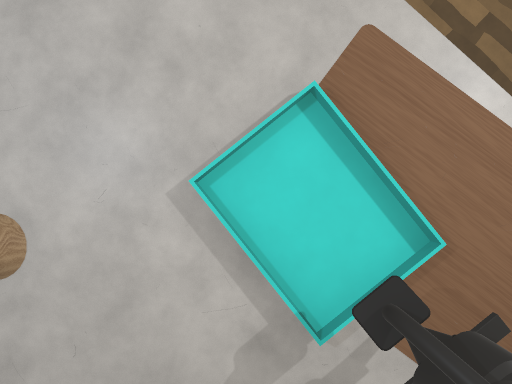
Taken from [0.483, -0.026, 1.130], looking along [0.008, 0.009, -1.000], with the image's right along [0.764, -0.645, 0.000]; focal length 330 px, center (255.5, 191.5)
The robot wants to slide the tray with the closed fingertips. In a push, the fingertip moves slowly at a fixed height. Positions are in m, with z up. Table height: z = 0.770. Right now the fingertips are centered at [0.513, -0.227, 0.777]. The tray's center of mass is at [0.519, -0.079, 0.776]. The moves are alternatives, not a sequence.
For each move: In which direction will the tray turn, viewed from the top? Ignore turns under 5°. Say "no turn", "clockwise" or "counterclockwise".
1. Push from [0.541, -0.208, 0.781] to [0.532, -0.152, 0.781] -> no turn
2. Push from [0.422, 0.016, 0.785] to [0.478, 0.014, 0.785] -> clockwise
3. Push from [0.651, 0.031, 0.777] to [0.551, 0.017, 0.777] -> counterclockwise
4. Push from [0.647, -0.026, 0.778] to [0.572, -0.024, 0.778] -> counterclockwise
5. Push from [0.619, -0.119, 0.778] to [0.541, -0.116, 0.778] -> clockwise
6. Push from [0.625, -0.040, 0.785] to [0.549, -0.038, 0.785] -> counterclockwise
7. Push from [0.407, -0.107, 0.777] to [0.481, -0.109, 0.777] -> counterclockwise
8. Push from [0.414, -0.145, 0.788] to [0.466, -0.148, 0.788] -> counterclockwise
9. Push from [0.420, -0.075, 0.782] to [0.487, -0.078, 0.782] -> no turn
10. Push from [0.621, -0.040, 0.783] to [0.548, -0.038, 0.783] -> counterclockwise
